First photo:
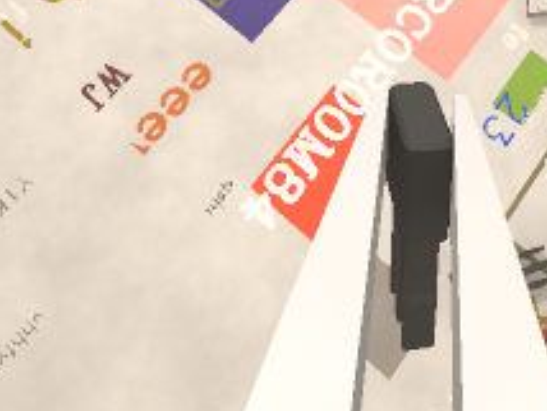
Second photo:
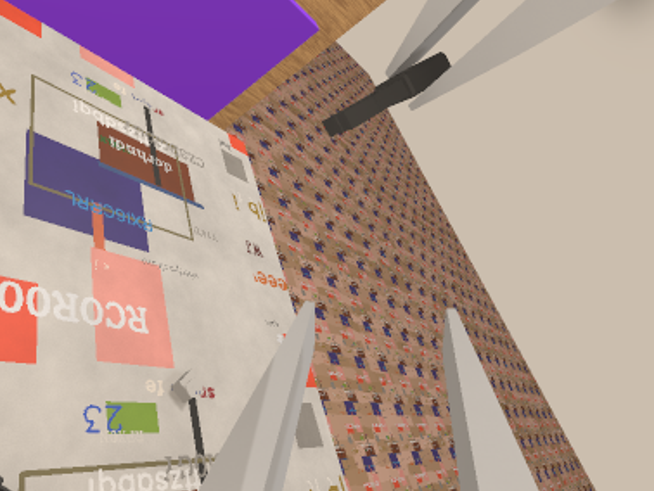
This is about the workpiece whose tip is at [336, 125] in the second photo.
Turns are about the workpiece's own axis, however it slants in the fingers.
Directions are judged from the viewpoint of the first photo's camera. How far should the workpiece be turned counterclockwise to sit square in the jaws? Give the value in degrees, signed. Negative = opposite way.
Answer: -13
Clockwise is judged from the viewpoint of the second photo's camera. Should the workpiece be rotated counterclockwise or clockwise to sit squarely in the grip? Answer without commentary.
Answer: counterclockwise
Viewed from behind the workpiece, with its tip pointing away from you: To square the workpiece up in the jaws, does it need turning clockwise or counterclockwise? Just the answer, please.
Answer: clockwise
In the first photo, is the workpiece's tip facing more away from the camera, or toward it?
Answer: away
